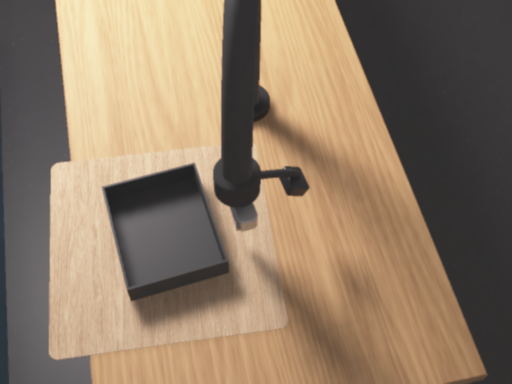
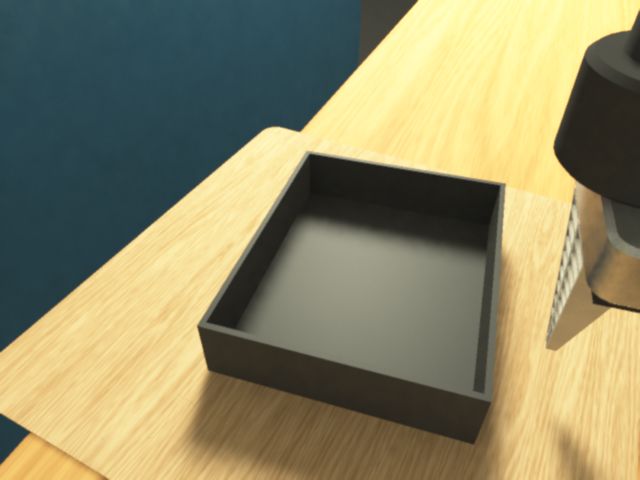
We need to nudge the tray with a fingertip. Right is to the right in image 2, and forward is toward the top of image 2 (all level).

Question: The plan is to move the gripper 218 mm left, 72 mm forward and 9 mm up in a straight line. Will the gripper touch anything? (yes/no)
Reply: yes
